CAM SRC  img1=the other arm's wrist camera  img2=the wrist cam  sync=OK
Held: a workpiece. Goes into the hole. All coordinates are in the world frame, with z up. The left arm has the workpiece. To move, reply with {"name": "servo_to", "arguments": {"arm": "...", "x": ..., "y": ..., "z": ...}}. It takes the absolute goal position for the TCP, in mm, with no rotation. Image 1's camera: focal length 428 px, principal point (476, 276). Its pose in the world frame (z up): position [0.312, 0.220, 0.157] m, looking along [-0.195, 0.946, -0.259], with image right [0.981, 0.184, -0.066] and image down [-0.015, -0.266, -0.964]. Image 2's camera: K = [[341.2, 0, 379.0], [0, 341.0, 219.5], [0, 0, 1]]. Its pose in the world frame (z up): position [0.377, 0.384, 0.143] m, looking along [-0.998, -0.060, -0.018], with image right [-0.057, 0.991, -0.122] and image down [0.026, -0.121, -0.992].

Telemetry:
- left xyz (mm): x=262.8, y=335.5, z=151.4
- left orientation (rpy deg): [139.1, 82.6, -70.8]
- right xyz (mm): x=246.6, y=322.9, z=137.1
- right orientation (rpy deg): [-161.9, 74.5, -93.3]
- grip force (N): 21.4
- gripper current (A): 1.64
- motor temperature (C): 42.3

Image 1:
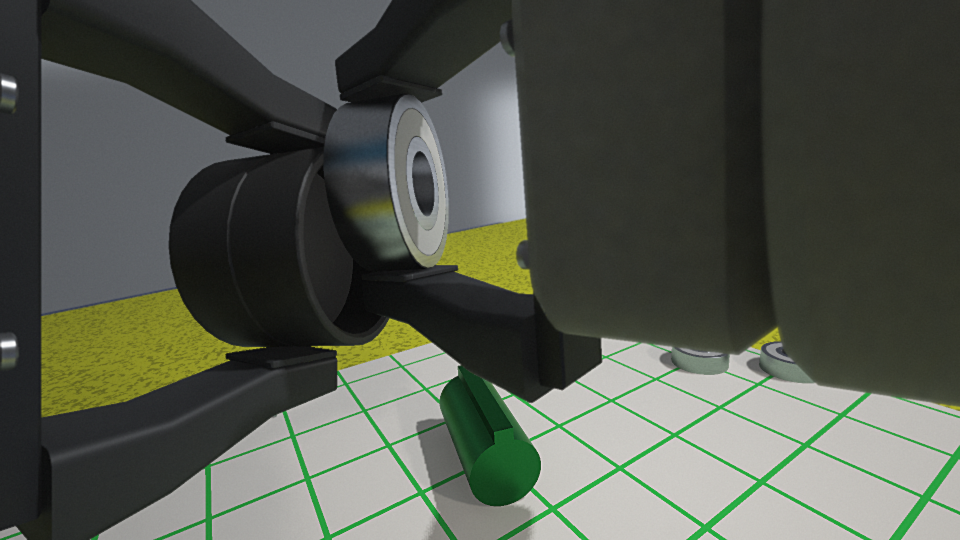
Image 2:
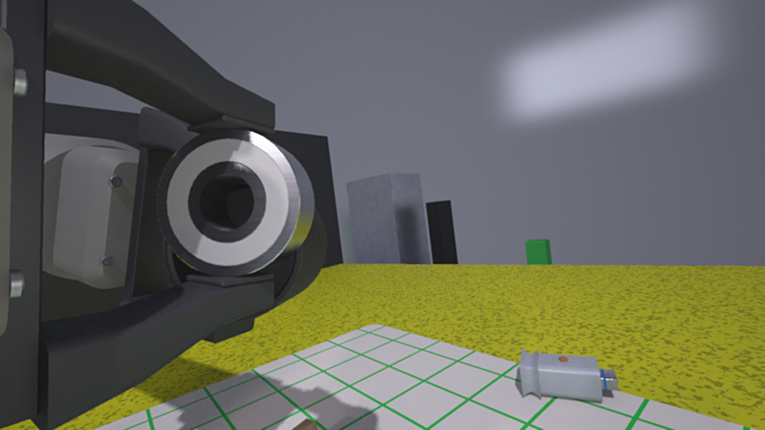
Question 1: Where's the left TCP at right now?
x=262.8, y=335.5, z=151.4
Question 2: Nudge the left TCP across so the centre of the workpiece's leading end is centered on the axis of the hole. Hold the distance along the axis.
{"name": "servo_to", "arguments": {"arm": "left", "x": 263.1, "y": 326.2, "z": 137.4}}
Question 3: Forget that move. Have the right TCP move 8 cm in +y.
{"name": "servo_to", "arguments": {"arm": "right", "x": 246.6, "y": 402.9, "z": 137.1}}
